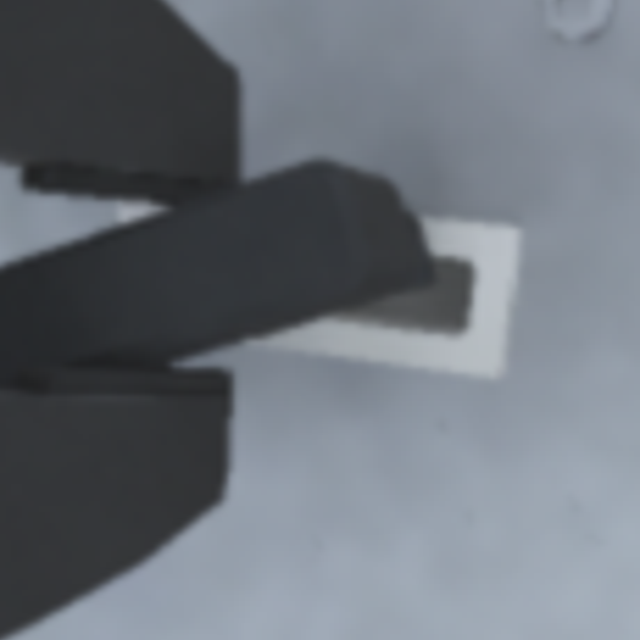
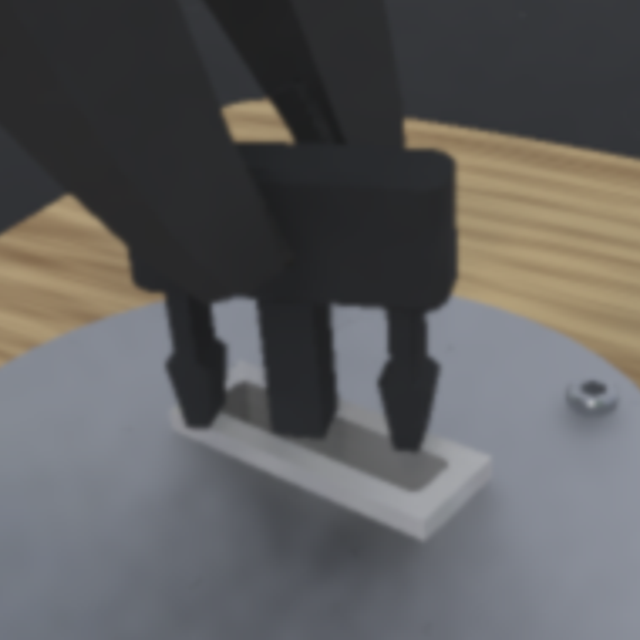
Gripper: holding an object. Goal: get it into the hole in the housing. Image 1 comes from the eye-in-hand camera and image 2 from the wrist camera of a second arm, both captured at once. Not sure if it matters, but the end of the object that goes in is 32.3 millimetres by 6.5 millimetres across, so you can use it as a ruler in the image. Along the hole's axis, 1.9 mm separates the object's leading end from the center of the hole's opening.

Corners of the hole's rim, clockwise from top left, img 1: (149, 221), (477, 259), (468, 338), (142, 296)
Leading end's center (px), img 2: (305, 424)
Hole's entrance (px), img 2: (322, 432)

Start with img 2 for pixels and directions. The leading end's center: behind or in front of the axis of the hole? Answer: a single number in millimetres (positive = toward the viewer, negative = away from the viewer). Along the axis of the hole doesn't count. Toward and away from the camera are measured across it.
0.6
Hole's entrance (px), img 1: (304, 278)
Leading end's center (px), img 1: (285, 295)
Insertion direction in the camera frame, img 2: [0.04, 0.79, 0.61]
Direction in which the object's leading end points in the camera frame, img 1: [0.26, -0.11, 0.96]

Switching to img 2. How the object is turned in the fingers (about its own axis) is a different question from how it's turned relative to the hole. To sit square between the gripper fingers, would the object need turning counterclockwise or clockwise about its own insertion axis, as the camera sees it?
Clockwise

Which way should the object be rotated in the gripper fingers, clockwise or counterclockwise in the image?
Clockwise
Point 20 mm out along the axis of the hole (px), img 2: (308, 287)
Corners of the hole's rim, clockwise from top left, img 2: (204, 405), (242, 379), (453, 462), (416, 495)
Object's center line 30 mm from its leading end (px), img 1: (148, 291)
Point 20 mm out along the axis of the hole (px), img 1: (223, 275)
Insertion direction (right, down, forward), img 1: [0.27, -0.12, 0.96]
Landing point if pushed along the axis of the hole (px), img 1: (292, 295)
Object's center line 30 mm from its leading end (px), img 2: (283, 193)

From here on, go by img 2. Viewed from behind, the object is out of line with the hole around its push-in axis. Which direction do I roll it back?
Clockwise

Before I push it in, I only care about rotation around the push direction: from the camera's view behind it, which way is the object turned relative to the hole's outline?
Counterclockwise
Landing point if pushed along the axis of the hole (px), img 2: (307, 436)
